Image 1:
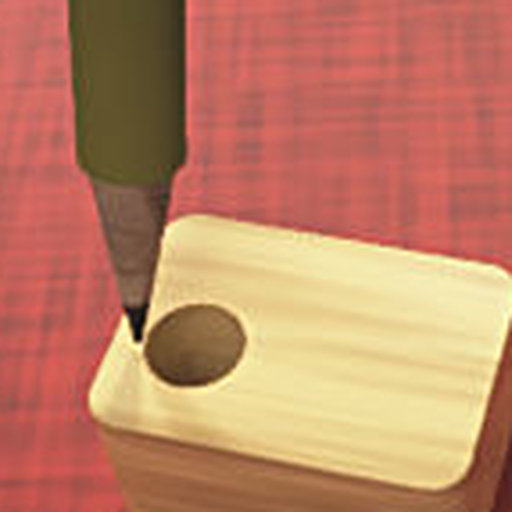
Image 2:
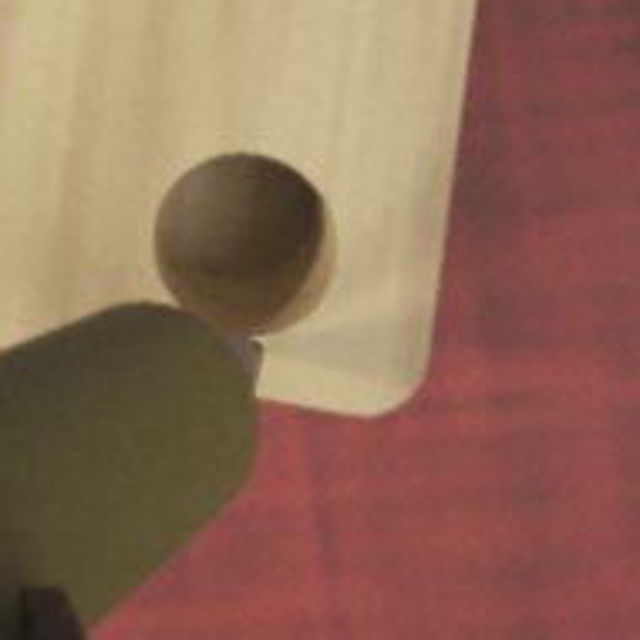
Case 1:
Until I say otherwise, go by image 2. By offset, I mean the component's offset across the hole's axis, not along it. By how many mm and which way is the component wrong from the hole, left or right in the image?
0.8 mm right

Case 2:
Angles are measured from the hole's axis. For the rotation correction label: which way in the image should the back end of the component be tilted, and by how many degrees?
Right, 15°

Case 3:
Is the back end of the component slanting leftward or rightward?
It slants leftward.

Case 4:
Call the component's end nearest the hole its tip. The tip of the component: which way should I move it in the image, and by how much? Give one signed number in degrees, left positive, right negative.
15°

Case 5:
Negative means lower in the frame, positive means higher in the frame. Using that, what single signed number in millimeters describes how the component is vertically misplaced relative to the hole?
-10.1 mm

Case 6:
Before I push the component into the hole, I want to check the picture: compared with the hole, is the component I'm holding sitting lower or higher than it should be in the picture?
lower

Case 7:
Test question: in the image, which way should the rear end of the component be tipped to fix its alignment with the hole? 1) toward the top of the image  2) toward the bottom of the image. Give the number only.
2

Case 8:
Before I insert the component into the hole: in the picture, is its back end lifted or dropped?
Lifted
